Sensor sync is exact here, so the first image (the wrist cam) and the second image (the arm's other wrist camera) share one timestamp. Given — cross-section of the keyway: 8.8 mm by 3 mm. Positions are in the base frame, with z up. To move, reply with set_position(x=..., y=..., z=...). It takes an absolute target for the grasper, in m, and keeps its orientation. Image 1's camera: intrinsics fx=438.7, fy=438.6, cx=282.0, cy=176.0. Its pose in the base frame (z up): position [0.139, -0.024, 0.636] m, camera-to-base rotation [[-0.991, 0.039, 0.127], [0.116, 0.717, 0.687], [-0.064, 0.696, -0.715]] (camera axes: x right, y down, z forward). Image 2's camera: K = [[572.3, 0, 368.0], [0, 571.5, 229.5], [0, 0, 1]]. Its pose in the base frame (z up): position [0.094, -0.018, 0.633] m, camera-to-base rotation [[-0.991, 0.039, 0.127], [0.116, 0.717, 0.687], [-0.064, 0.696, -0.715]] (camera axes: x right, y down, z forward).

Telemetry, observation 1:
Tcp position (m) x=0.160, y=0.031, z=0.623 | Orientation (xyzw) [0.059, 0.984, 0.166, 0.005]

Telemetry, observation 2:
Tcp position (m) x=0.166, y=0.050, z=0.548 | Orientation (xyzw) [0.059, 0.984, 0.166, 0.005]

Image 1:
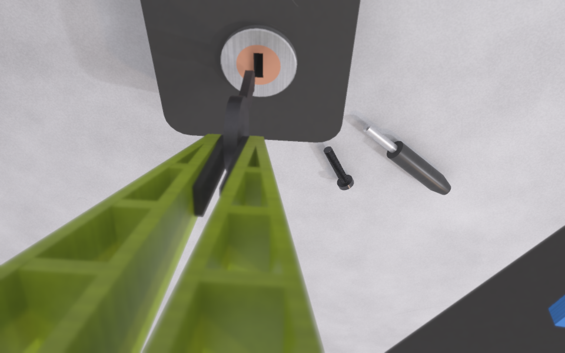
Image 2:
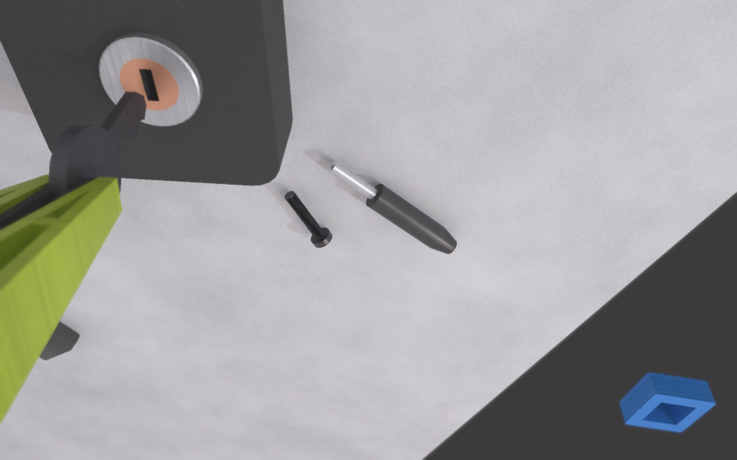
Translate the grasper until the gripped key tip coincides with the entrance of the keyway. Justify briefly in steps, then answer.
Now at x=0.166, y=0.050, z=0.548
Move by x=-0.003, y=-0.002, z=-0.002
x: 0.166 - 0.003 = 0.163
y: 0.050 - 0.002 = 0.048
z: 0.548 - 0.002 = 0.546
So: set_position(x=0.163, y=0.048, z=0.546)

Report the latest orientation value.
[0.059, 0.984, 0.166, 0.005]
